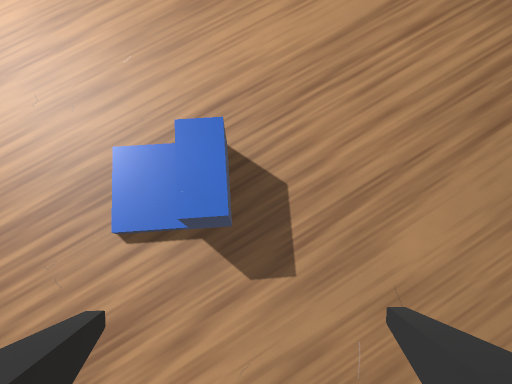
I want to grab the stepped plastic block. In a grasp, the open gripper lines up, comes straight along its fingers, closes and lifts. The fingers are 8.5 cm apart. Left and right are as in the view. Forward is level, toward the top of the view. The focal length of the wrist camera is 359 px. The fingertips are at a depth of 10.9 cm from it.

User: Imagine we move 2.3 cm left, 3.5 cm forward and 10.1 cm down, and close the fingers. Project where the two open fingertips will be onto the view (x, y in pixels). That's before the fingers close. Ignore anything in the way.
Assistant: [136, 234] and [279, 233]

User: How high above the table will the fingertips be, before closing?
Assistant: 1.5 cm

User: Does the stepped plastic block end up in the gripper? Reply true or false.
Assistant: false

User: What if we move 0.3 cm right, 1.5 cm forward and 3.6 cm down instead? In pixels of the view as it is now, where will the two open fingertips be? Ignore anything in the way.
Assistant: [151, 268] and [359, 266]

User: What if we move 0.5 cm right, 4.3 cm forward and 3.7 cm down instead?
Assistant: [160, 200] and [358, 199]

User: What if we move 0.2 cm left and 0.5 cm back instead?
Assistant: [97, 337] and [381, 332]
